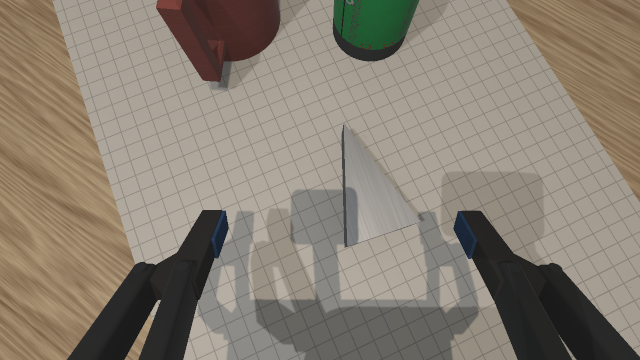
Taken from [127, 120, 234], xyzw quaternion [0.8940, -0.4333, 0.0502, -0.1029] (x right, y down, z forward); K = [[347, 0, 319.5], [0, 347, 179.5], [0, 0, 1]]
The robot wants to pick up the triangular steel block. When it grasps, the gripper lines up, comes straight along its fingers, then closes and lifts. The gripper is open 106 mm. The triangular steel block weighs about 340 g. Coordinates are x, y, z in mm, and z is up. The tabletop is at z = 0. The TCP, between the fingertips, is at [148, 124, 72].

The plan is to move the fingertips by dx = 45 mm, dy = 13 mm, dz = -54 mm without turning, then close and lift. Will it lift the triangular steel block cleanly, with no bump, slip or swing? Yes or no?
No
